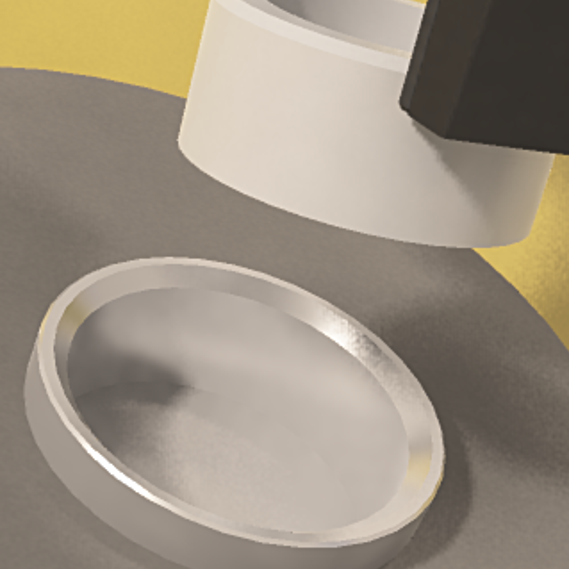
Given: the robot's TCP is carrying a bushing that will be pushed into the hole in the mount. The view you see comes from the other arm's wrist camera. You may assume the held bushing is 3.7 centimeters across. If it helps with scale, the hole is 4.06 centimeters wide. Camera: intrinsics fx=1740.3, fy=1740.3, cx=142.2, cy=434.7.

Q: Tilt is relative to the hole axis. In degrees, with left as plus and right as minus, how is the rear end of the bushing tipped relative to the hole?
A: +8.1°
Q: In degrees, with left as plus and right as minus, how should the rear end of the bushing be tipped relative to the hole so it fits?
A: -8.1°
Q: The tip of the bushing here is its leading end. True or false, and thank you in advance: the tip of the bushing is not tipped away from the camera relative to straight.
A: True
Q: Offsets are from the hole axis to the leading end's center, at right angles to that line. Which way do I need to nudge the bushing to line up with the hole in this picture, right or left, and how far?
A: Left, 1.7 mm
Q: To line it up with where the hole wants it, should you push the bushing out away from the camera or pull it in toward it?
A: Pull in
